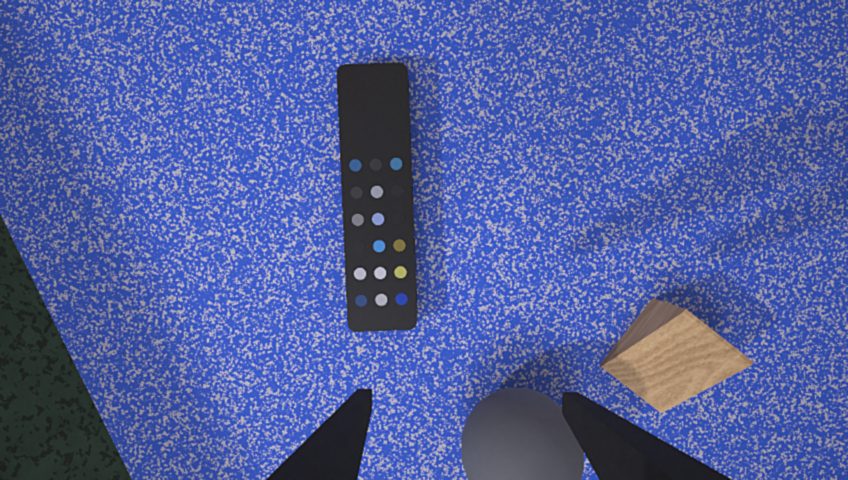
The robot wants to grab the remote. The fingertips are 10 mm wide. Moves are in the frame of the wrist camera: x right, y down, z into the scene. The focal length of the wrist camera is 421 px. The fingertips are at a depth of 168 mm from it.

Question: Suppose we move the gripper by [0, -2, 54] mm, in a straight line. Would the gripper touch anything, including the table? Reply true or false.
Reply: false

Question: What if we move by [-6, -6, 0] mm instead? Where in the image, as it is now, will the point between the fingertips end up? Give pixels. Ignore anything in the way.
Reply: [451, 384]

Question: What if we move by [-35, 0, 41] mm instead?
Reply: [387, 368]
